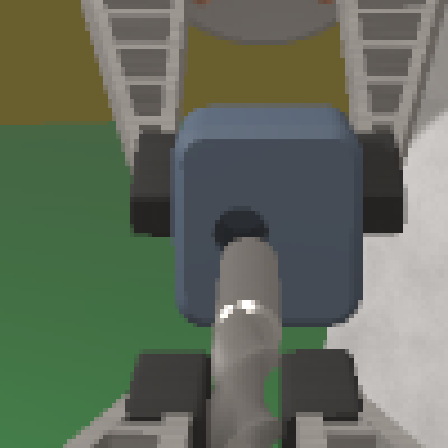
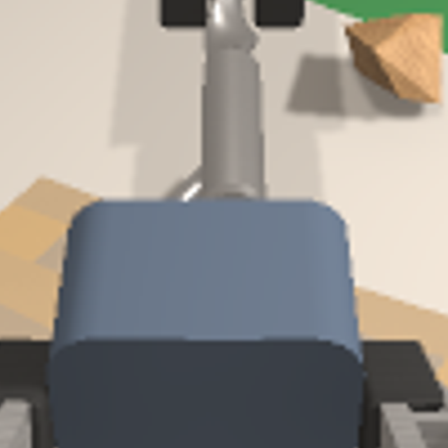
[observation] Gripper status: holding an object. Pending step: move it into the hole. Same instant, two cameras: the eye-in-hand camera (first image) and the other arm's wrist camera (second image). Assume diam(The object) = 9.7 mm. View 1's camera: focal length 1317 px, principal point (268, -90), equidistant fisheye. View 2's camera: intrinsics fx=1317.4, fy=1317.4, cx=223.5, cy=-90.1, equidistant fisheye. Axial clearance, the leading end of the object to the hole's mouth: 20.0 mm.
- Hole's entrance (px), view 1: (240, 233)
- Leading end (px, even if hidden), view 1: (249, 263)
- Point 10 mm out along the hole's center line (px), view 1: (240, 247)
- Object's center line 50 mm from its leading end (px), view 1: (246, 363)
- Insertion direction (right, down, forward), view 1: [-0.01, 0.00, 1.00]
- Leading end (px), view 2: (233, 213)
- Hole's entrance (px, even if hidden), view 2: (246, 306)
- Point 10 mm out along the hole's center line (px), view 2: (245, 257)
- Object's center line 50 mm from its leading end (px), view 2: (231, 34)
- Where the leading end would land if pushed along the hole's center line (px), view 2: (233, 307)
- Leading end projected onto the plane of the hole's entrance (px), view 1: (249, 234)
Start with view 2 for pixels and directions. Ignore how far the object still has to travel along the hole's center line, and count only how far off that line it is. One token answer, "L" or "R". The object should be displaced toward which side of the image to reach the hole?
R
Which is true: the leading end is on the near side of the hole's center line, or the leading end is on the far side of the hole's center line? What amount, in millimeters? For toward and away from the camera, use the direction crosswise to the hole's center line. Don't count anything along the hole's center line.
Far side, 0.1 mm
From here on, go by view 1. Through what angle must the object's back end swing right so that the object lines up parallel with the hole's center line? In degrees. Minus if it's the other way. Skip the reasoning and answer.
0
